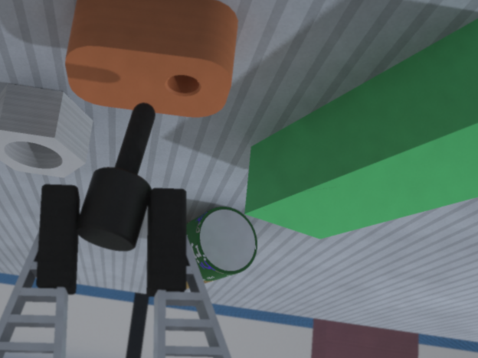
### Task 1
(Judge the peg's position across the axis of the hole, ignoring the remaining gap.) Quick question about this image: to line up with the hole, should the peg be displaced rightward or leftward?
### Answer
It should be displaced rightward.
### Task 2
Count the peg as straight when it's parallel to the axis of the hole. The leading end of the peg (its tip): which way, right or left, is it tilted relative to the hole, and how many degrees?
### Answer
Right, 8°
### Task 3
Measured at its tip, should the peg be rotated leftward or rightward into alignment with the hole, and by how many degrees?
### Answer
Leftward, 8°
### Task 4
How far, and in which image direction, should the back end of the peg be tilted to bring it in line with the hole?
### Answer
8° to the right
